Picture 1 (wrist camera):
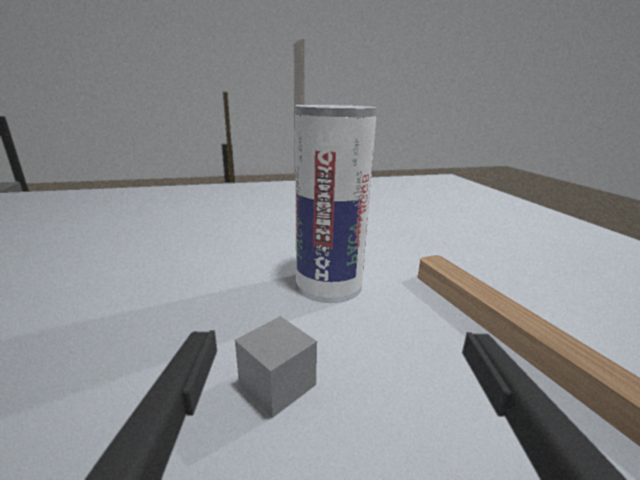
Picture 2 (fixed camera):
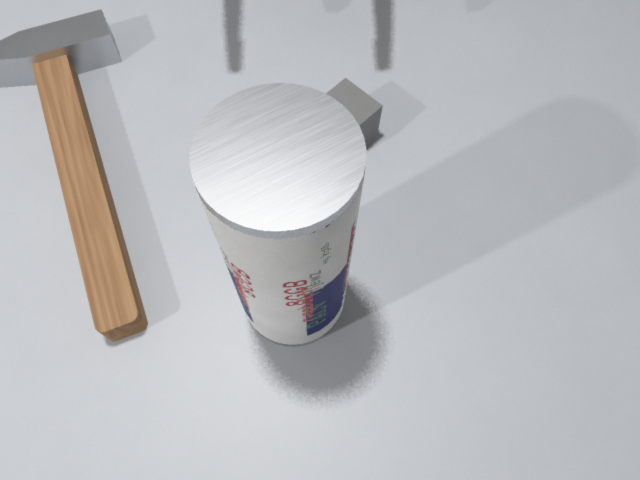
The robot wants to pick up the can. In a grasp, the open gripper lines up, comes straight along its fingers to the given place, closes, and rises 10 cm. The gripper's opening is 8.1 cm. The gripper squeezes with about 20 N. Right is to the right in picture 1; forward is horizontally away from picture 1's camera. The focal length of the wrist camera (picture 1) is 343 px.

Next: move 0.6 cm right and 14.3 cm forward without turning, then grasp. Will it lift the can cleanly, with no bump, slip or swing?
Yes

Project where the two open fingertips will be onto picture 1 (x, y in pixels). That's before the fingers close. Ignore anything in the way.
(281, 207) and (395, 209)

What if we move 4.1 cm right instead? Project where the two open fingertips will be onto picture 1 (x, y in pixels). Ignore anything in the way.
(341, 342) and (585, 344)

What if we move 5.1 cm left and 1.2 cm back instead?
(30, 364) and (309, 366)

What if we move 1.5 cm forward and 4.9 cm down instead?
(237, 409) and (428, 410)

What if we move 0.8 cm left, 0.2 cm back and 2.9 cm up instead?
(178, 261) and (458, 265)

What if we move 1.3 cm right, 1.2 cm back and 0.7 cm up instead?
(248, 349) and (527, 351)

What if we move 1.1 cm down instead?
(219, 366) and (457, 368)

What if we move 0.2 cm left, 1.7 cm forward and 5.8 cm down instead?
(236, 422) and (420, 422)
